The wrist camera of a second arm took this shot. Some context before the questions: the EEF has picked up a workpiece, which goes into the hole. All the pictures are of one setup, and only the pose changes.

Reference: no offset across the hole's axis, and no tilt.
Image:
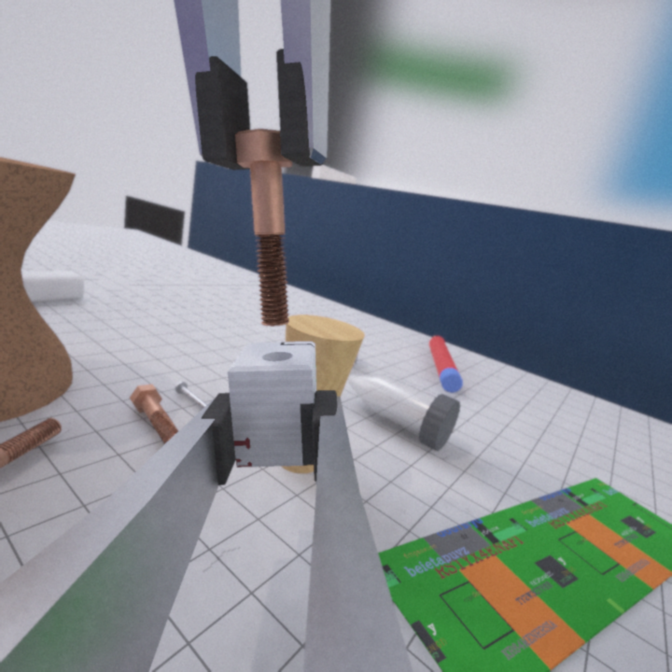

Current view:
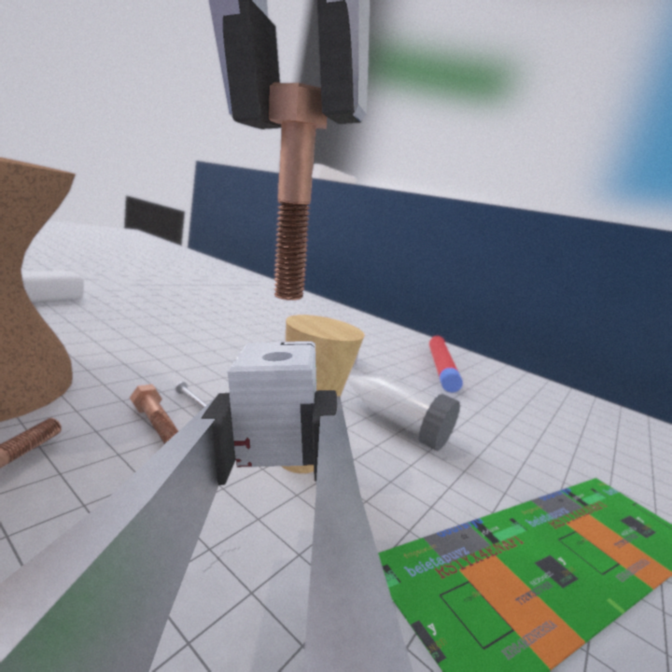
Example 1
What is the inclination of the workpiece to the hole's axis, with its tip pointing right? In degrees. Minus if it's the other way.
-5.8
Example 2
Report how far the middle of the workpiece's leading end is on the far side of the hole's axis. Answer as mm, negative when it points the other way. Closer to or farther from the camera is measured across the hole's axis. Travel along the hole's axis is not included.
-3
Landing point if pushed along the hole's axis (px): (291, 359)
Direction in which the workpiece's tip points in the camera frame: [-0.10, 0.92, 0.38]
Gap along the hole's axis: 17 mm

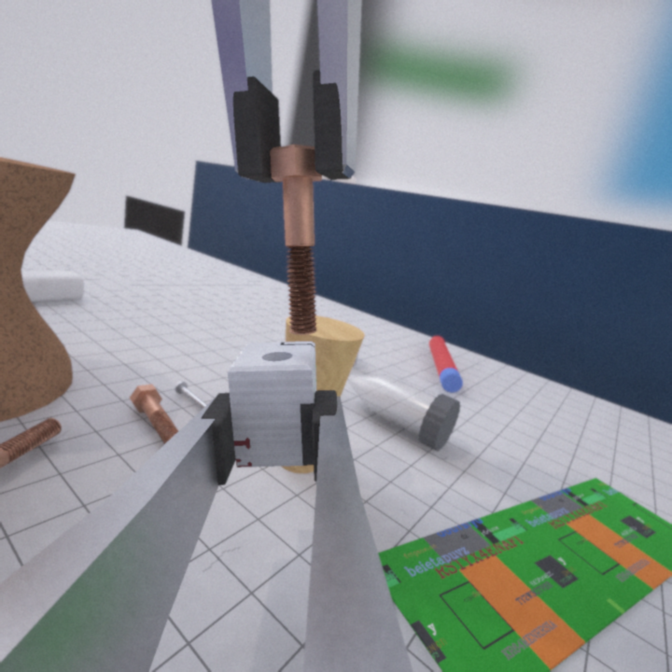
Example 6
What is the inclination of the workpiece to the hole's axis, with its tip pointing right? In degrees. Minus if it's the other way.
-0.3
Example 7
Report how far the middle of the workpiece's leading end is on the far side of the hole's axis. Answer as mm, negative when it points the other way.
1
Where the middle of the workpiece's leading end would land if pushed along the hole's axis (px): (304, 353)
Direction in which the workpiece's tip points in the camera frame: [0.02, 0.97, 0.25]
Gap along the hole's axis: 6 mm

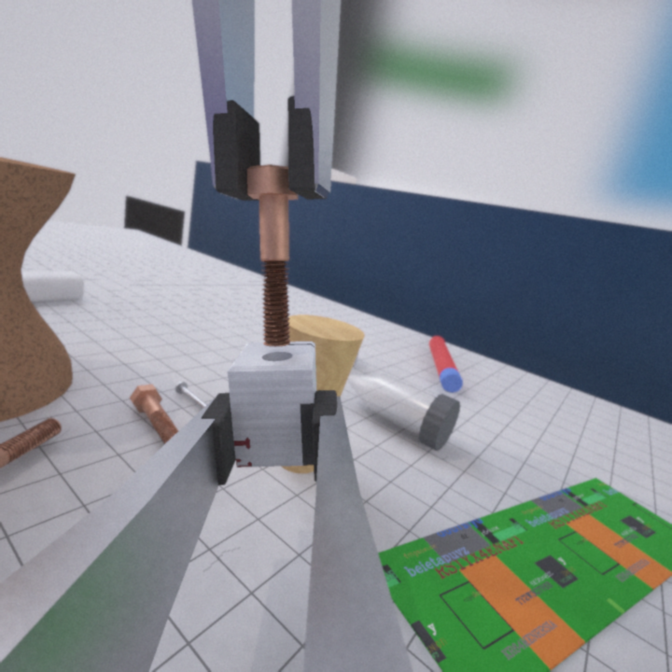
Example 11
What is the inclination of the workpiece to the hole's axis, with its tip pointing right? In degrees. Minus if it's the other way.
-2.2
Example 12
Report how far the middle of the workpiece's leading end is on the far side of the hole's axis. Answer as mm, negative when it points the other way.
3
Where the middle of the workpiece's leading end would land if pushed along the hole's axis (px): (277, 352)
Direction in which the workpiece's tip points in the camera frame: [-0.01, 0.98, 0.19]
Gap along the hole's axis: 3 mm

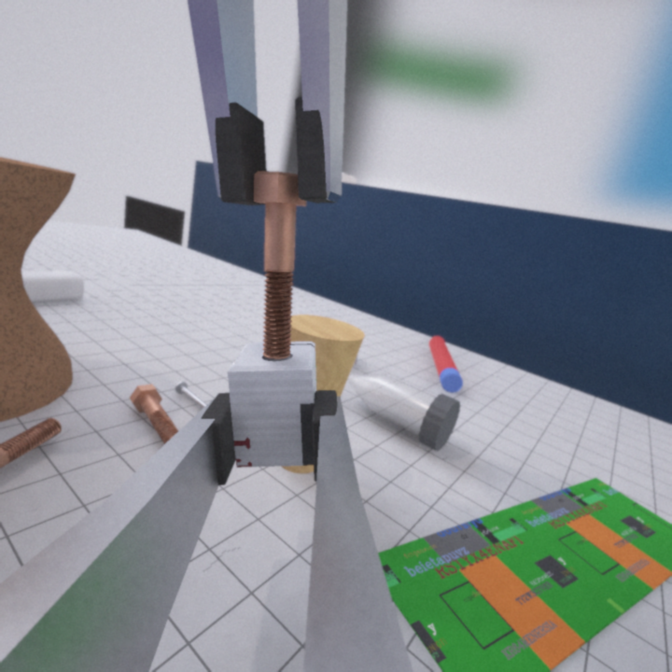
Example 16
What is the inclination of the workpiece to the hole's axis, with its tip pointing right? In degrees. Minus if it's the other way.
-4.8
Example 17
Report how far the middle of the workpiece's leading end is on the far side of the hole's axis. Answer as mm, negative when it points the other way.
0
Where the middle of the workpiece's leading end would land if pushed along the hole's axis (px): (276, 356)
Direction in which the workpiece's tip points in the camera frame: [-0.07, 0.96, 0.27]
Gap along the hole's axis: 0 mm

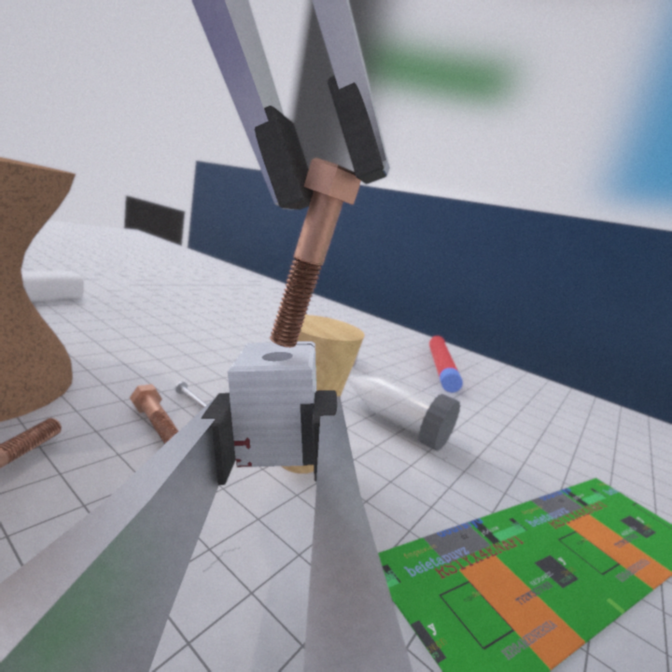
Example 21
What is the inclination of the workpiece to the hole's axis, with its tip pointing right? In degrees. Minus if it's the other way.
-19.1
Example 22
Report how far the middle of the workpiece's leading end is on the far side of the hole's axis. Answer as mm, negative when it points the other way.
-1
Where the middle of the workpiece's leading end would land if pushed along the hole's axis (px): (283, 356)
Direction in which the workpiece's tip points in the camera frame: [-0.32, 0.90, 0.30]
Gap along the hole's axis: 4 mm

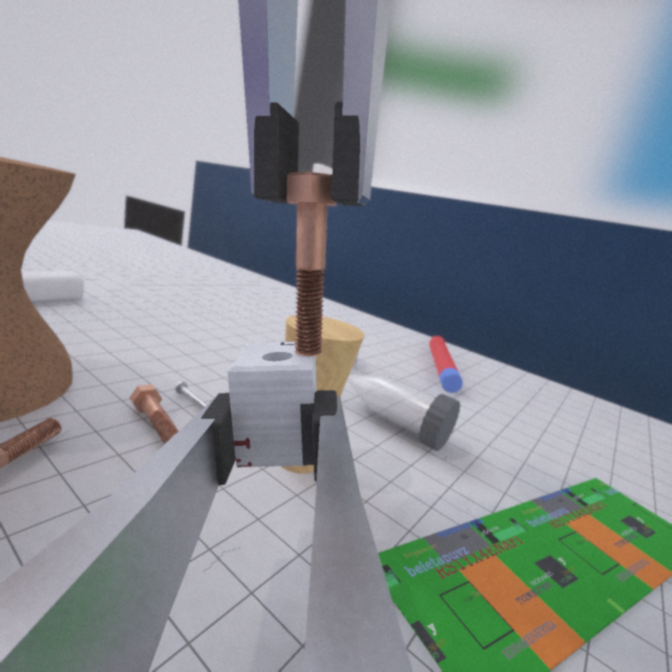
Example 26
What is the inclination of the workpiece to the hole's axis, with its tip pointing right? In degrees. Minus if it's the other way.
-3.7
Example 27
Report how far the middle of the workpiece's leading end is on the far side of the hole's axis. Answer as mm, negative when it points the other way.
1
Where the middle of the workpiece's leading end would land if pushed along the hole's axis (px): (308, 353)
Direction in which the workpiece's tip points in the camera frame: [-0.05, 0.97, 0.26]
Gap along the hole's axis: 0 mm
